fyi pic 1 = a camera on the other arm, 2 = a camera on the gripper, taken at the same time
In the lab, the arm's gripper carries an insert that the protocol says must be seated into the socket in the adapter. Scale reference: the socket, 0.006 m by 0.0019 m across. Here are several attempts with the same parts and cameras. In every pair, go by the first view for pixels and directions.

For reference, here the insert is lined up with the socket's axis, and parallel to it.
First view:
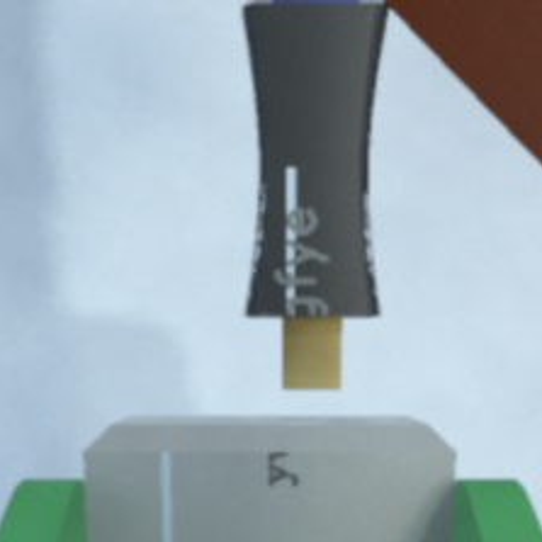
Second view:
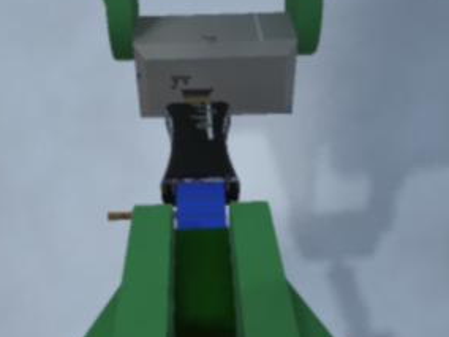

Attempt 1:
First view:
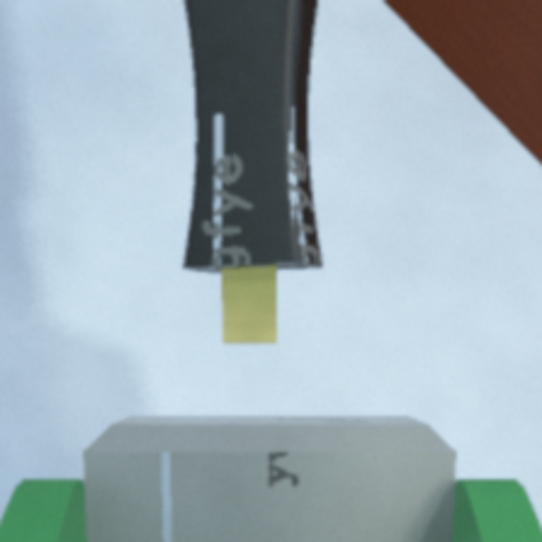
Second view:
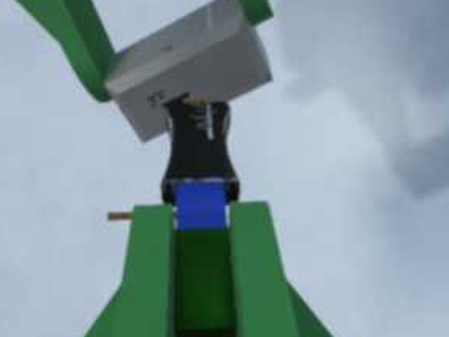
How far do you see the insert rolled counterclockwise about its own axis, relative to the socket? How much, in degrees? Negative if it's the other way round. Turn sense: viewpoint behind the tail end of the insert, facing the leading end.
-26
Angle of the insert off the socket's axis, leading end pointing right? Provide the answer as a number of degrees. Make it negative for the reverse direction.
0
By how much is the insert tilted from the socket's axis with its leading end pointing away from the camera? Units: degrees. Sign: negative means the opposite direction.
0
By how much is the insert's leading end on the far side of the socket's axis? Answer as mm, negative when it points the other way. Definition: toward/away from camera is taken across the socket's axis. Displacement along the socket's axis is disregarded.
-1.4

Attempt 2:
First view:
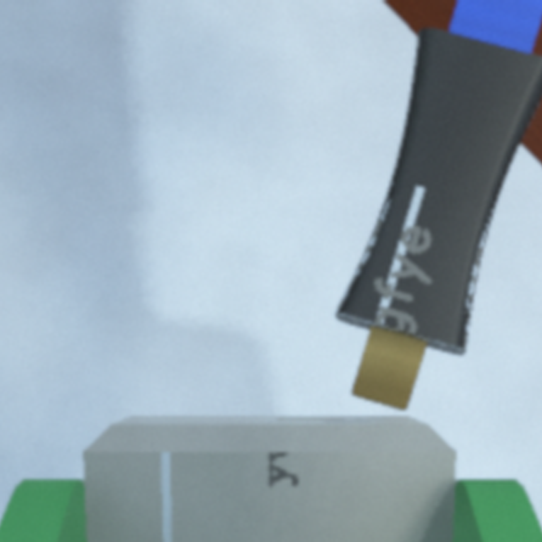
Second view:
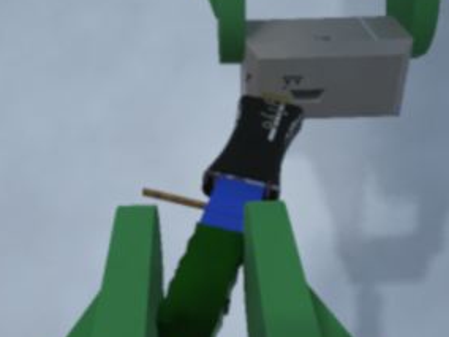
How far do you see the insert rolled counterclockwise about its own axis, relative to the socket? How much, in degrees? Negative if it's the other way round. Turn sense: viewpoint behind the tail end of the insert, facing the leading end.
-7
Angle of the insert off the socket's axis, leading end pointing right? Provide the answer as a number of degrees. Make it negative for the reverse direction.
-16
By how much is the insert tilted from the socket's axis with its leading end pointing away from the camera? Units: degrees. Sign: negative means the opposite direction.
-6

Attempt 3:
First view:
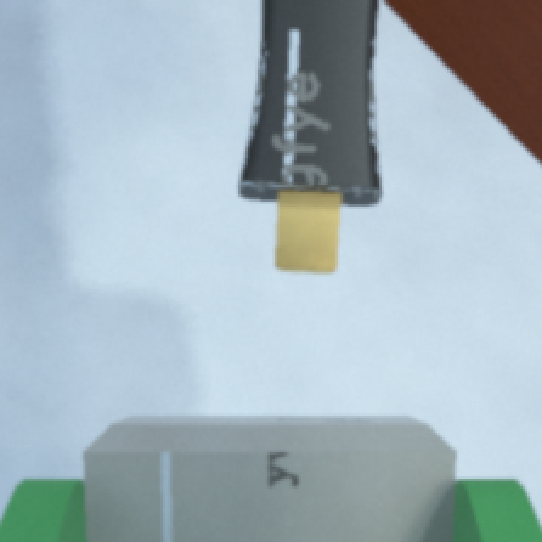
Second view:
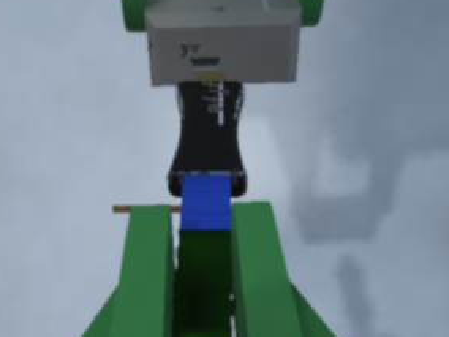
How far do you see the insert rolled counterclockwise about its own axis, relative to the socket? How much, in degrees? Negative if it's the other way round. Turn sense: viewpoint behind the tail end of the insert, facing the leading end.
0
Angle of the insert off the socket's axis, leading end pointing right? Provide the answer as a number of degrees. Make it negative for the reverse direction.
-3
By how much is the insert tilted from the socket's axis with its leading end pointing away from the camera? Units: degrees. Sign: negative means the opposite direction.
-7
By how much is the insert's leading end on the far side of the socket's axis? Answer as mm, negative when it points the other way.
-2.6

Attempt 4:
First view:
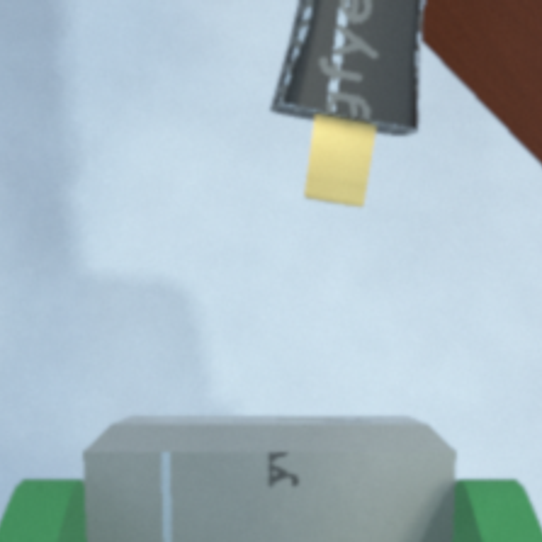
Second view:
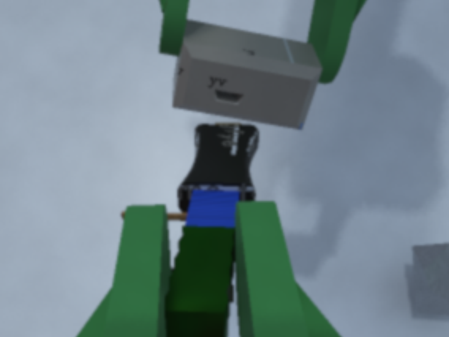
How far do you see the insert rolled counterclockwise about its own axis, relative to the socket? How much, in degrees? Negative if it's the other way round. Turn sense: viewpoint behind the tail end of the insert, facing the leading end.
13
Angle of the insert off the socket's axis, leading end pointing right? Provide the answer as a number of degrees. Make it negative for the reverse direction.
-8
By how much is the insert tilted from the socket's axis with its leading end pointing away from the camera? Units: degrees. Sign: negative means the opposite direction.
4
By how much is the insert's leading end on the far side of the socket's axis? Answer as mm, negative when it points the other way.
-1.9

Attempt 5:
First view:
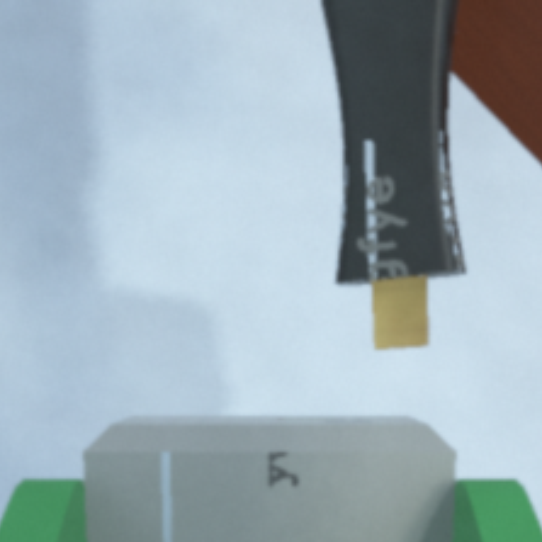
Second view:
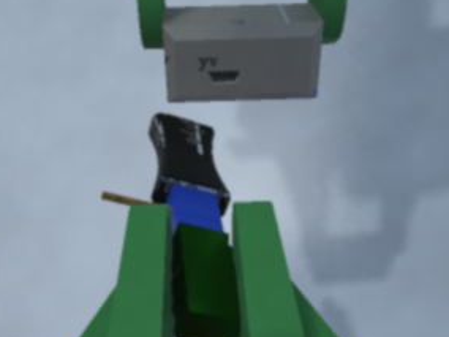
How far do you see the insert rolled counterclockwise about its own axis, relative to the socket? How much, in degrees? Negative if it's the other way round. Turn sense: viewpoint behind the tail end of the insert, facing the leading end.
-20
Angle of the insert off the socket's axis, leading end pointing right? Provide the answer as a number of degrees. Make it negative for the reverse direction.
4
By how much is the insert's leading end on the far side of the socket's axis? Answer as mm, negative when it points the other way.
6.3
